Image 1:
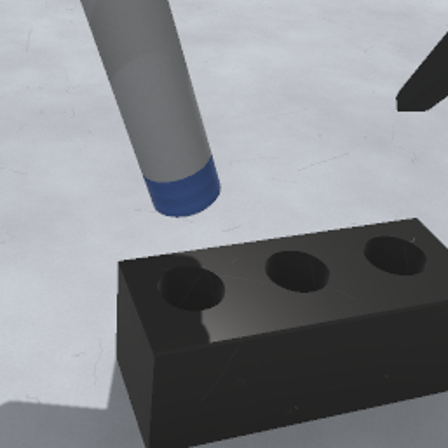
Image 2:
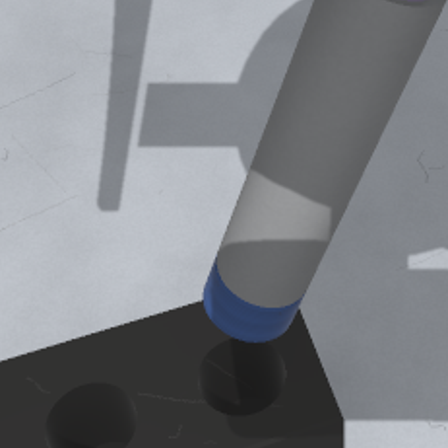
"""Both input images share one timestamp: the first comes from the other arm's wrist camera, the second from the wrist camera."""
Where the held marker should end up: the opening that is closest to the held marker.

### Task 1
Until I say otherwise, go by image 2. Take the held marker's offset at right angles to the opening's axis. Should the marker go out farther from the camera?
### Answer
Yes
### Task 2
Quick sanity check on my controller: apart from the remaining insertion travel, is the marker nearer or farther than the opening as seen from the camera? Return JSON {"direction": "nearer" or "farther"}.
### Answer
{"direction": "nearer"}
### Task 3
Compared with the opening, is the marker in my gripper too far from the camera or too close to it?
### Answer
It's too close to the camera.
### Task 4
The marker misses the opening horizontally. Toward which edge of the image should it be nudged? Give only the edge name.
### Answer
left
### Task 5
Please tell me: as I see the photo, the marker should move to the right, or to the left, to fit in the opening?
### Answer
To the left
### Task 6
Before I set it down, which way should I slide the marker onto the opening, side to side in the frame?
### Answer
Left
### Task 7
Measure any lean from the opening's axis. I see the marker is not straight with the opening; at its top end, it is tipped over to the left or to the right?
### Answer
It is tipped to the right.
